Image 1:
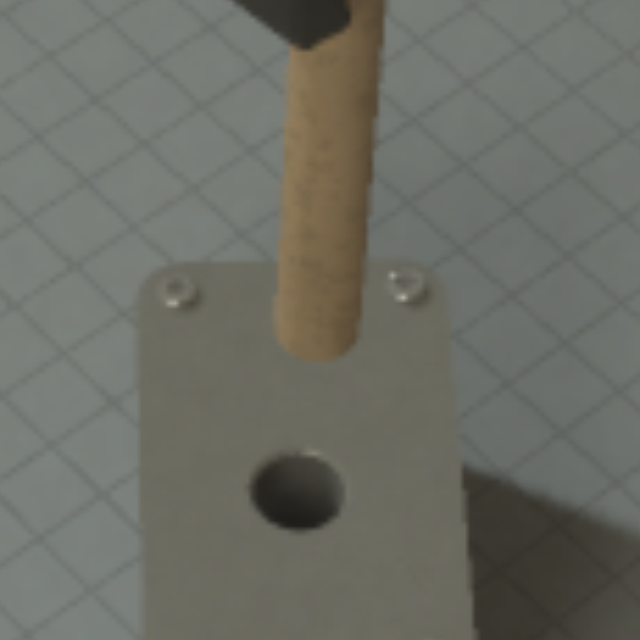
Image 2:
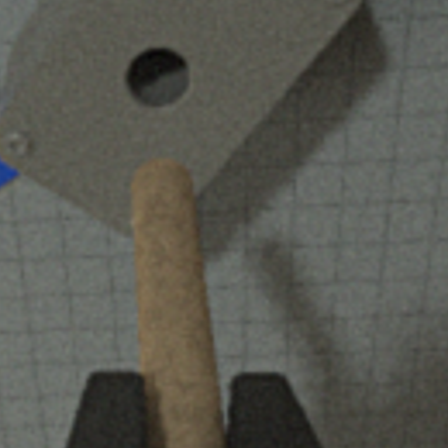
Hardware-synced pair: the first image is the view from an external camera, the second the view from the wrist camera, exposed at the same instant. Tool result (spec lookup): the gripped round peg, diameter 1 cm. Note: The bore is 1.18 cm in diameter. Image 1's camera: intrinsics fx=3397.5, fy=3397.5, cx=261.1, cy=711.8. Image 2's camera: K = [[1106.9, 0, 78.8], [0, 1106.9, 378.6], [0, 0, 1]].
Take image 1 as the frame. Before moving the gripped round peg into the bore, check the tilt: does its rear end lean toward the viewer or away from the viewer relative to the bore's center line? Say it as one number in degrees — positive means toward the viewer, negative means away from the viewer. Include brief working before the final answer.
If it were straight, the gripped round peg would be seen about 37° from end-on
It's seen about 39° from end-on
Its rear end leans 39 - 37 = 2° away from the viewer, so its leading end points toward the viewer
Answer: -2
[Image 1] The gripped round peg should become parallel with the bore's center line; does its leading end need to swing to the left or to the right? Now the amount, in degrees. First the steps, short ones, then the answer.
Leading end at (317, 328)
30 mm back along its center line: (328, 159)
If it were straight, that would be at (324, 164)
The difference has a component of 3.5 px to the right
At about 8.96 px/mm, that's 3.5 / 8.96 = 0.4 mm
Its rear end leans asin(0.4 / 30) = 1° that way, so its leading end points to the left
Answer: 1° right
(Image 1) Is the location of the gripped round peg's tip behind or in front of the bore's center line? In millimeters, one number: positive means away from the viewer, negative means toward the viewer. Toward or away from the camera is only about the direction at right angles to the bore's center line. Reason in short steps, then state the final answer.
Image 1: leading end at (317, 328), bore at (299, 489)
Image 2: leading end at (162, 185), bore at (159, 79)
Let g be the gap along the axis, d the offset away from image 1's camera, and s the offset to the right in image 1
s ≈ 1.4 mm
In image 1 it looks 19.2 mm out along the axis: 0.57 g + 0.82 d = 19.2
In image 2 it looks 16.9 mm out along the axis: 0.41 g - 0.66 d + 0.62 s = 16.9
Solving: g = 36.2 mm, d = -1.8 mm
Answer: -1.8
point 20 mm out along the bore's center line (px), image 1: (303, 397)
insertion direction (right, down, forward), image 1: [-0.01, 0.51, 0.86]
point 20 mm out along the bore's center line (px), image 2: (161, 128)
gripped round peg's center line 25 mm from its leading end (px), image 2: (169, 268)
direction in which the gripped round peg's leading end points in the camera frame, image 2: [0.01, -0.63, 0.78]
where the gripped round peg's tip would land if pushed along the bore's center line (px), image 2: (158, 90)
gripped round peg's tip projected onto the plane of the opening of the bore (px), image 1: (309, 501)
